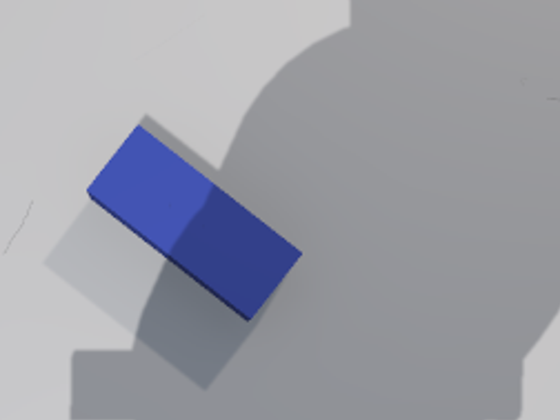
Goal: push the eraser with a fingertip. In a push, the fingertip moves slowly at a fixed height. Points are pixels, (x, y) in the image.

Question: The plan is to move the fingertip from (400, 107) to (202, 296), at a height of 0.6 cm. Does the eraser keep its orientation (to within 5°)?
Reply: No.
